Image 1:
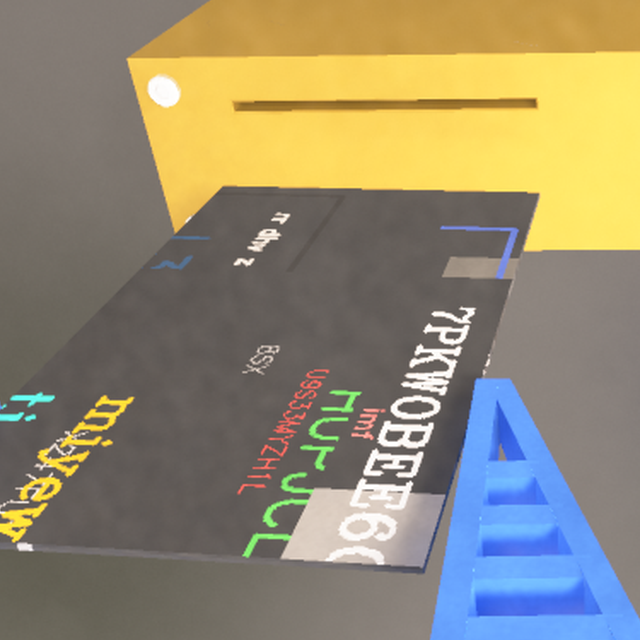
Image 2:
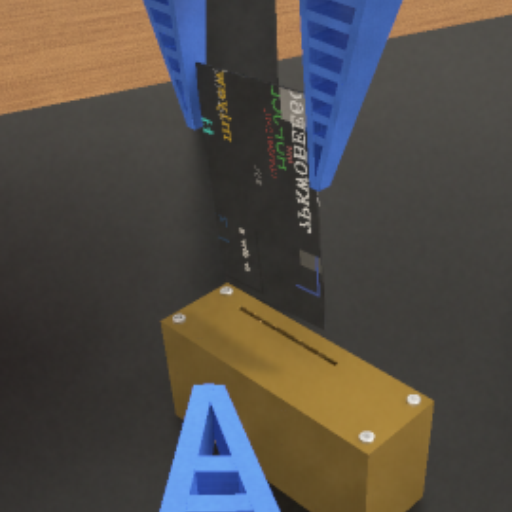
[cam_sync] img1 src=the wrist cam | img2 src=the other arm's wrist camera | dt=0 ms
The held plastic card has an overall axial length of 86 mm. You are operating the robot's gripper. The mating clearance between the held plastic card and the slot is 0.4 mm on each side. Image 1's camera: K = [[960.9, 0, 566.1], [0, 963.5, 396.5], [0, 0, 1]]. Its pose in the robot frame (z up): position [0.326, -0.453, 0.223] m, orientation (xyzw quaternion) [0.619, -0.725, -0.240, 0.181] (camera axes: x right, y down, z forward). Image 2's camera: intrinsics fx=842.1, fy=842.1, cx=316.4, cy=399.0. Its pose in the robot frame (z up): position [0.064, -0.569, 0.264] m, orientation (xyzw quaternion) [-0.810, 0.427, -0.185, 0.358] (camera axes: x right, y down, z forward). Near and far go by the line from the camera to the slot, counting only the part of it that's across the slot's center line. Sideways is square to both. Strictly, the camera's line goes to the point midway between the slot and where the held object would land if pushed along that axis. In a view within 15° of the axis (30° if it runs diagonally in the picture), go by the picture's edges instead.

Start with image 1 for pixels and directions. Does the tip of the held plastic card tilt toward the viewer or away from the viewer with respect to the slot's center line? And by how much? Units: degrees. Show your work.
If it were straight, the held plastic card would be seen about 26° from end-on
It's seen about 28° from end-on
Its tail end leans 28 - 26 = 2° away from the viewer, so its tip points toward the viewer
Answer: Toward, 2 degrees

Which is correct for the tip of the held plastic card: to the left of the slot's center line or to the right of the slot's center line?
Right

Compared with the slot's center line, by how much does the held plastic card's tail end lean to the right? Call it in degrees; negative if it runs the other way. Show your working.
Tip at (379, 191)
50 mm back along its center line: (275, 350)
If it were straight, that would be at (301, 351)
The difference has a component of 23.6 px to the left
At about 8.35 px/mm, that's 23.6 / 8.35 = 2.8 mm
Its tail end leans asin(2.8 / 50) = 3° that way, so its tip points to the right
Answer: -3

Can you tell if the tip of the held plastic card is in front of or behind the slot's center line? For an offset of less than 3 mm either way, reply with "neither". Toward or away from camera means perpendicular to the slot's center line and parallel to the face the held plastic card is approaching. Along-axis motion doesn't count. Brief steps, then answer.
Image 1: tip at (379, 191), slot at (383, 105)
Image 2: tip at (273, 304), slot at (285, 334)
Let g be the gap along the axis, d the offset away from image 1's camera, and s the offset to the right in image 1
s ≈ 6.1 mm
In image 1 it looks 12.2 mm out along the axis: 0.37 g + 0.93 d - 0.04 s = 12.2
In image 2 it looks 11.4 mm out along the axis: 0.79 g - 0.12 d - 0.61 s = 11.4
Solving: g = 20.0 mm, d = 5.4 mm
Answer: Behind
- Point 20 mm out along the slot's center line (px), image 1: (360, 145)
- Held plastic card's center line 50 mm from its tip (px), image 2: (261, 183)
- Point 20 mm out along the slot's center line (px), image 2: (284, 293)
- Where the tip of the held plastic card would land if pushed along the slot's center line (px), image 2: (275, 345)
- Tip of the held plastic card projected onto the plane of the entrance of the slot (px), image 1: (400, 147)

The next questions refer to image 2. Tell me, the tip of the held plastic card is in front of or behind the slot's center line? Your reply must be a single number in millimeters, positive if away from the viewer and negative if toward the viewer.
-6.9
